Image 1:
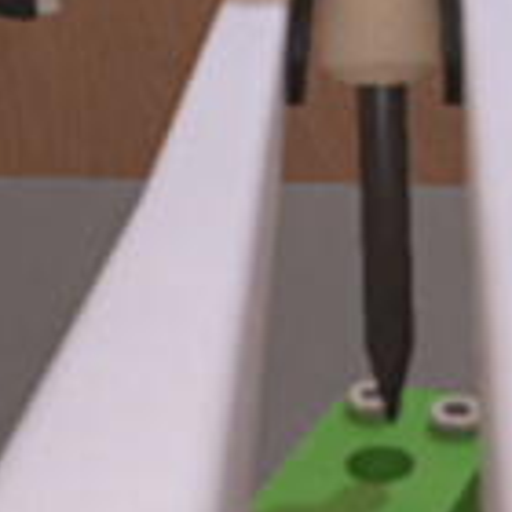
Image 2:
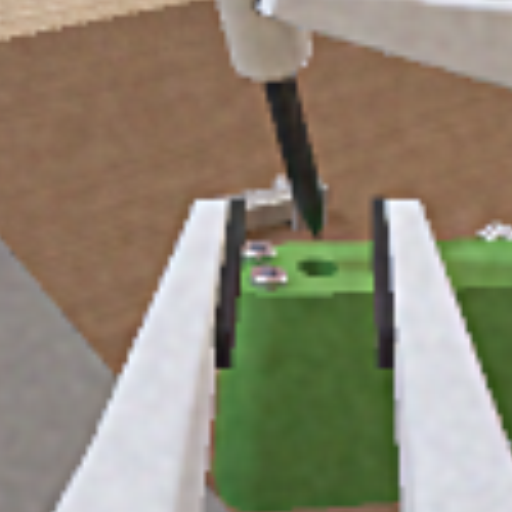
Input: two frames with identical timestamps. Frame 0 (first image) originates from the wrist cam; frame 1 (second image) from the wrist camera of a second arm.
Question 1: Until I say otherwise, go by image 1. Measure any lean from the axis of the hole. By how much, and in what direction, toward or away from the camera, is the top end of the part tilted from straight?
20° away from the camera

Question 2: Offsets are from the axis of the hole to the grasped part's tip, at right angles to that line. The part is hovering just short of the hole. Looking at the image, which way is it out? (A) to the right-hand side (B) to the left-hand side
A

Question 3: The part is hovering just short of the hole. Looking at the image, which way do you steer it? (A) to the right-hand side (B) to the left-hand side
B

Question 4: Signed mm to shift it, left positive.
1.2 mm
